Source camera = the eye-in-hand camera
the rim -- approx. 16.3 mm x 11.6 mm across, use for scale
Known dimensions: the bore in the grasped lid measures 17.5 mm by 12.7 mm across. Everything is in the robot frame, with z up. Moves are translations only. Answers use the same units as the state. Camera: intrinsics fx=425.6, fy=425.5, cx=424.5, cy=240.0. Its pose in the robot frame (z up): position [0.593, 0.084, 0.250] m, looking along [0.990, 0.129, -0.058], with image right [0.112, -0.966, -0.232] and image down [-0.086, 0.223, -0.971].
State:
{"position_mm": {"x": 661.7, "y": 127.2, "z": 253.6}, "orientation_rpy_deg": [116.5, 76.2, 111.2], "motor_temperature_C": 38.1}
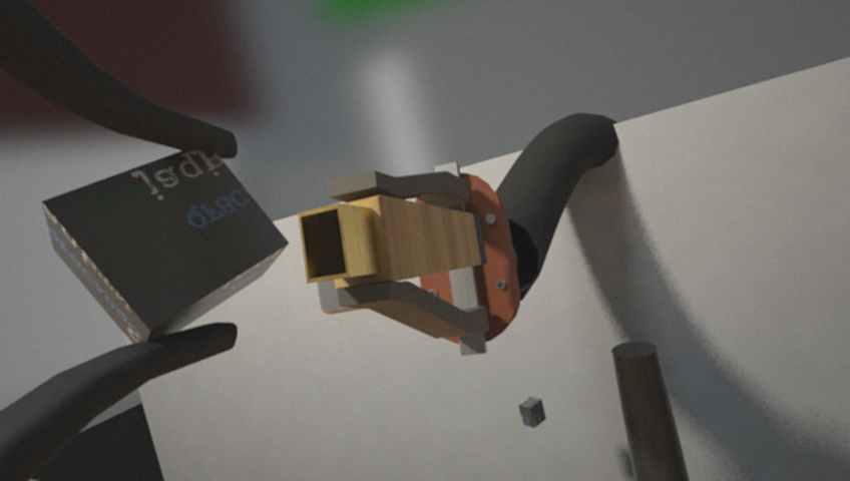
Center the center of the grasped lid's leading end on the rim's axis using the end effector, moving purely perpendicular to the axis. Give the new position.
{"x": 660.7, "y": 126.7, "z": 247.9}
